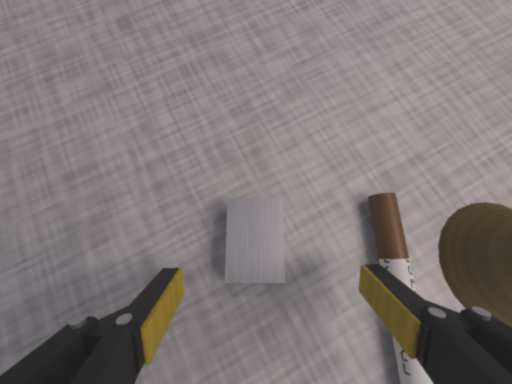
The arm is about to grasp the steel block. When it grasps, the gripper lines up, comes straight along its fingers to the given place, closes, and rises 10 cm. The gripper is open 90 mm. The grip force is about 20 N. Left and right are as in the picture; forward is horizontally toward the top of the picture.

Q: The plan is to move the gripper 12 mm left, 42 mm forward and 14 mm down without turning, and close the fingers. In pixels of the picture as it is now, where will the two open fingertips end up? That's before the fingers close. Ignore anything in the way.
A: (177, 205) and (321, 203)

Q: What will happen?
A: It's held firmly, and lifts cleanly.

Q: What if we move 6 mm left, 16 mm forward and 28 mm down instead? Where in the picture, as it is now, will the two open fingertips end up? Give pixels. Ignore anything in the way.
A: (190, 247) and (327, 245)

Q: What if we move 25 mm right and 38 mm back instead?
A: (230, 367) and (421, 362)

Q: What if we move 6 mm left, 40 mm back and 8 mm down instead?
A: (170, 364) and (349, 360)
